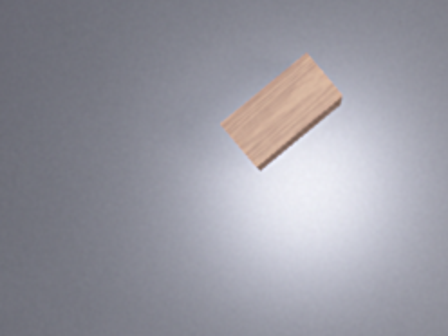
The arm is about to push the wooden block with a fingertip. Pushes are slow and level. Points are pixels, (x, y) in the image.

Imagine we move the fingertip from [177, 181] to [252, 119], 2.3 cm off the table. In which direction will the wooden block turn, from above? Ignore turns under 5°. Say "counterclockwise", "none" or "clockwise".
clockwise
